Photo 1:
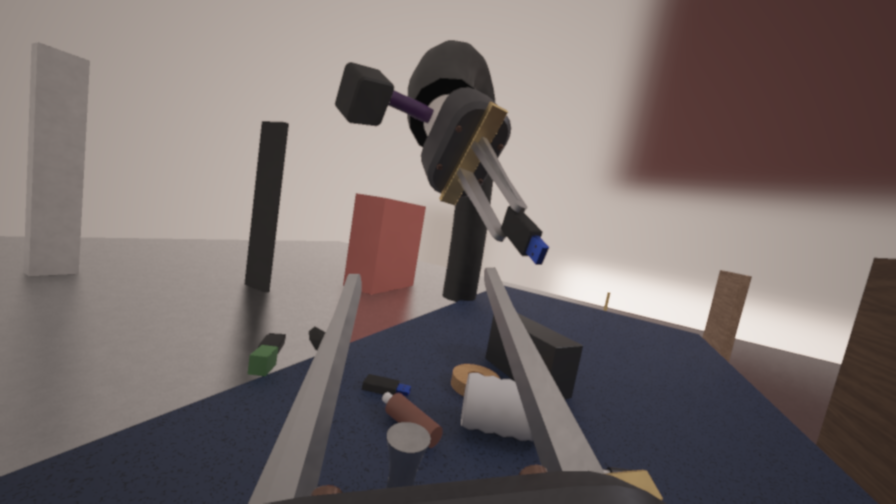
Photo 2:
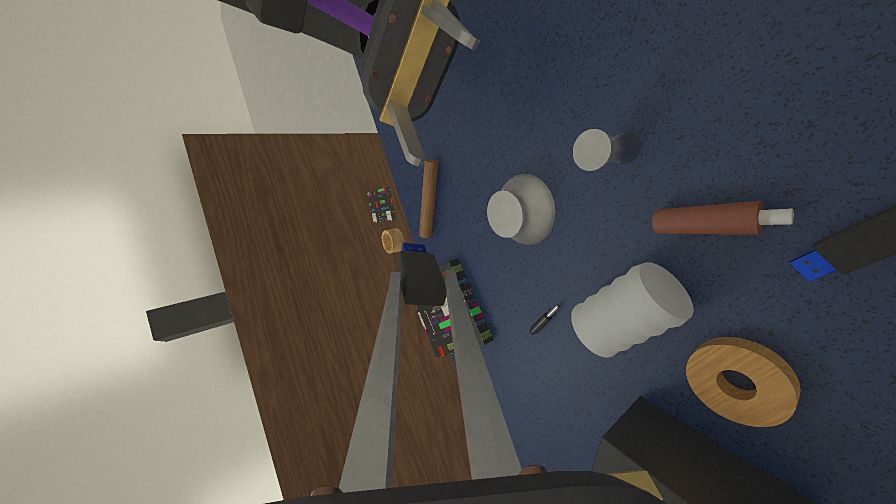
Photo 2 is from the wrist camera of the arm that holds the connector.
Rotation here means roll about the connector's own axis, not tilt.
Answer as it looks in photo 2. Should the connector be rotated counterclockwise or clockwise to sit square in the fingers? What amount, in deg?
Counterclockwise, 14°
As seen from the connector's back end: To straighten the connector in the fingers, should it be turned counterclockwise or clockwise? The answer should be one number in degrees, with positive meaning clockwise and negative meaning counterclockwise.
-14
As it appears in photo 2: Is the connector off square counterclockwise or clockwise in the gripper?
Clockwise
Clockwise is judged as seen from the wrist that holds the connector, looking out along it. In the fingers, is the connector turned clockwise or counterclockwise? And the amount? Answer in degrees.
Clockwise, 14°
